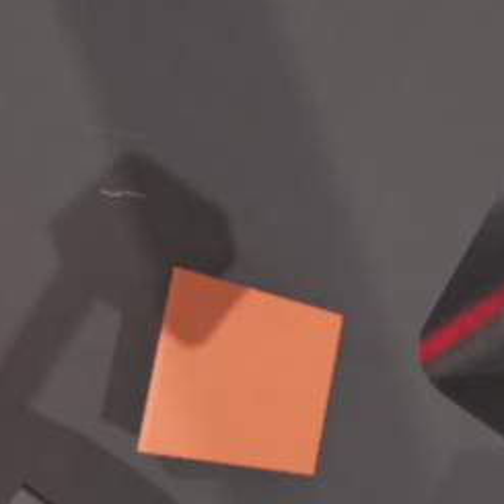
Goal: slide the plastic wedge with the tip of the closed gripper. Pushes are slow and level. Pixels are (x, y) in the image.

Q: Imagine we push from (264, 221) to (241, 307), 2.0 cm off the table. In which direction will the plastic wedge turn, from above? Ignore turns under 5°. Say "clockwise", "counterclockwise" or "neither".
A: neither
